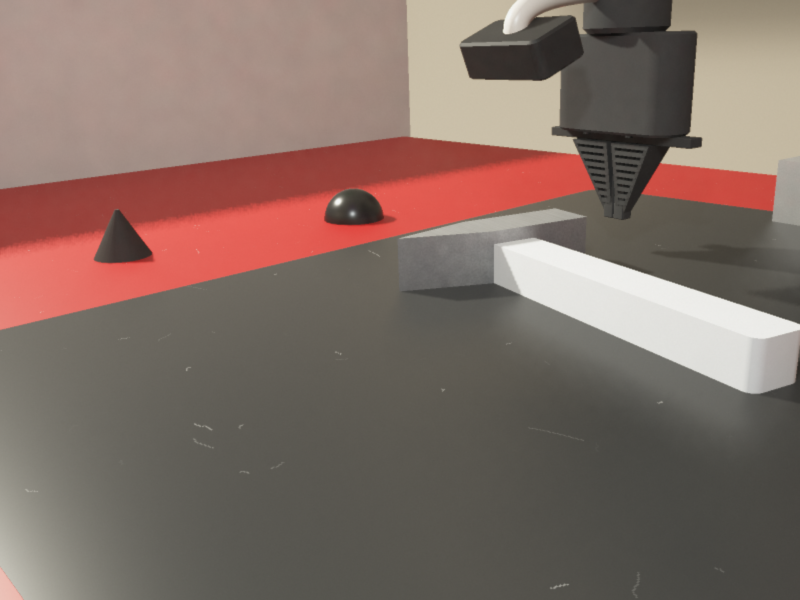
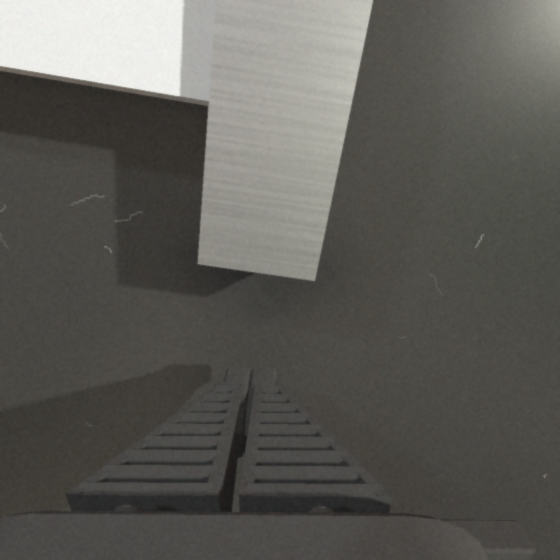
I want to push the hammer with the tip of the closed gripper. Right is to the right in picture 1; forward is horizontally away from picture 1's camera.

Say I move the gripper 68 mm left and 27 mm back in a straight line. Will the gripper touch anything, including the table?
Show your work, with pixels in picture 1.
Path of the gripper's tip: [617, 217] to [519, 229]
Height above the table: 23 mm to 23 mm
After 34 mm, a finger hits the hammer at [555, 208].
Answer: Yes.
